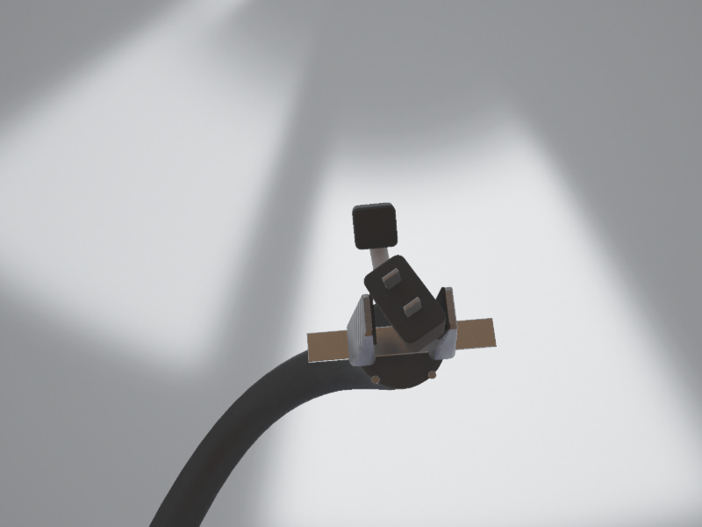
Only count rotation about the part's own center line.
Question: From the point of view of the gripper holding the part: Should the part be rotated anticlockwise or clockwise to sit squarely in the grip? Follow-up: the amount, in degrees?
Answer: Anticlockwise, 30°

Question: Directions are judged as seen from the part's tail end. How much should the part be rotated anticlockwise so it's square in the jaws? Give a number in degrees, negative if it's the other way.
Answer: 30

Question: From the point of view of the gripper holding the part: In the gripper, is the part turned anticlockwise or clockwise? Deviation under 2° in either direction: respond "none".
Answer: Clockwise

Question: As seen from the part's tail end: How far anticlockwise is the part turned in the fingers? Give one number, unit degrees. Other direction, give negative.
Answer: -30
